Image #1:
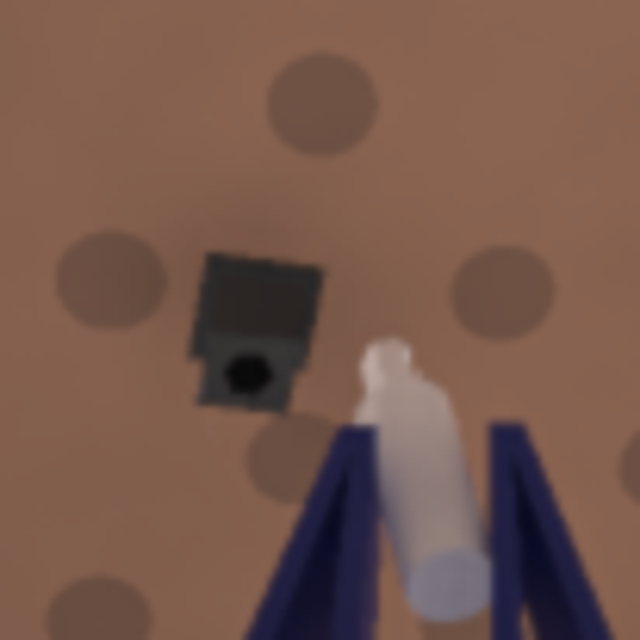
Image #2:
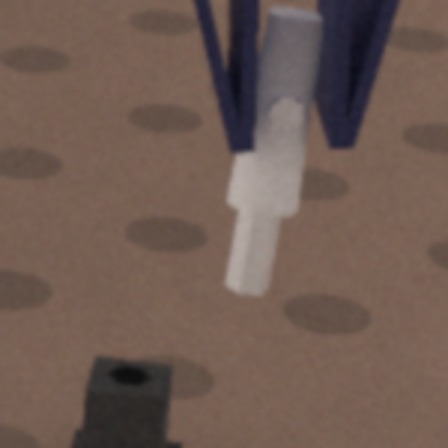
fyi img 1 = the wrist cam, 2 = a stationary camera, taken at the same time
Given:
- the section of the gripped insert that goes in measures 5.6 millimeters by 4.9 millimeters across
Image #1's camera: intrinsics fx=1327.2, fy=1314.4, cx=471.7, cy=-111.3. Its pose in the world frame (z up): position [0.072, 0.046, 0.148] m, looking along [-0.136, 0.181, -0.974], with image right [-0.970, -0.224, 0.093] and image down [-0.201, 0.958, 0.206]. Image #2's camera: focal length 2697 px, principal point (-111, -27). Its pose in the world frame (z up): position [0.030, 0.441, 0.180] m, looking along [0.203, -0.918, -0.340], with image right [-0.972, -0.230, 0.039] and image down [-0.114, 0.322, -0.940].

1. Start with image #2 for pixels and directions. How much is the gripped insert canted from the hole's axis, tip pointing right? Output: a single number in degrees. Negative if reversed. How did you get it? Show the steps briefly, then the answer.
Tip at (246, 288)
30 mm back along its center line: (286, 70)
If it were straight, that would be at (266, 75)
The difference has a component of 20.9 px right
At about 7.93 px/mm, that's 20.9 / 7.93 = 2.6 mm
Its tail end leans asin(2.6 / 30) = 5° that way, so its tip points left
Answer: -5
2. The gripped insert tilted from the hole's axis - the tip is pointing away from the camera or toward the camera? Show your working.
Tip at (246, 288)
30 mm back along its center line: (286, 70)
If it were straight, that would be at (266, 75)
The difference has a component of 9.5 px away from the camera
At about 2.87 px/mm, that's 9.5 / 2.87 = 3.3 mm
Its tail end leans asin(3.3 / 30) = 6° that way, so its tip points toward the camera
Answer: toward
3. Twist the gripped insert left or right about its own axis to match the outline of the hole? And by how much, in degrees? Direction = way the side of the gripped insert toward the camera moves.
Unclear from this view: somewhere between 37° left and 5° left. I'd look again from closer, or from another side.
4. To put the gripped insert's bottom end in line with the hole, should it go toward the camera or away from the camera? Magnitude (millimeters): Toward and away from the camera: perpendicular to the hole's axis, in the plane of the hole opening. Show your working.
Image #2: tip at (246, 288), hole at (129, 375)
Image #1: tip at (387, 361), hole at (248, 374)
Let g be the gap along the axis, d the offset away from image #2's camera, and s the offset to the right in image #2
s ≈ 14.0 mm
In image #2 it looks 12.7 mm out along the axis: 0.88 g + 0.47 d - 0.01 s = 12.7
In image #1 it looks -2.3 mm out along the axis: 0.53 g - 0.85 d - 0.01 s = -2.3
Solving: g = 9.9 mm, d = 8.7 mm
Answer: toward, 8.7 mm
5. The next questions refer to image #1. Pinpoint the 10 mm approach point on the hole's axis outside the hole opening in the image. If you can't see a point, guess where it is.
(242, 428)
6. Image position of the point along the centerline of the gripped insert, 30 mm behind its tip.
(436, 528)
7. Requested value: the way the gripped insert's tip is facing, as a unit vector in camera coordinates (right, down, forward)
[-0.19, -0.11, 0.98]
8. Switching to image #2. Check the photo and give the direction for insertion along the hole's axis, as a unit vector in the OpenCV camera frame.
[-0.04, 0.94, 0.34]
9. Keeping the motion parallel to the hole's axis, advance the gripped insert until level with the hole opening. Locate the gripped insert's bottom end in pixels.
(240, 355)
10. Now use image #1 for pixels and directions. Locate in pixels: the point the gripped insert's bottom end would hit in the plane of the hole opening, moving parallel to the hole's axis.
(384, 312)
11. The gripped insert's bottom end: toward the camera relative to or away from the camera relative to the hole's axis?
toward
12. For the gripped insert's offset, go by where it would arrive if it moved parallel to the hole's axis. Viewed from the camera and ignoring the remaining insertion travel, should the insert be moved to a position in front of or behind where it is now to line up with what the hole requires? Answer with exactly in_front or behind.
behind
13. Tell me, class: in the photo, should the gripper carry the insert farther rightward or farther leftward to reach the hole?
It should carry it farther leftward.
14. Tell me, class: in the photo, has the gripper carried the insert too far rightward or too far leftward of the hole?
It has carried it too far rightward.
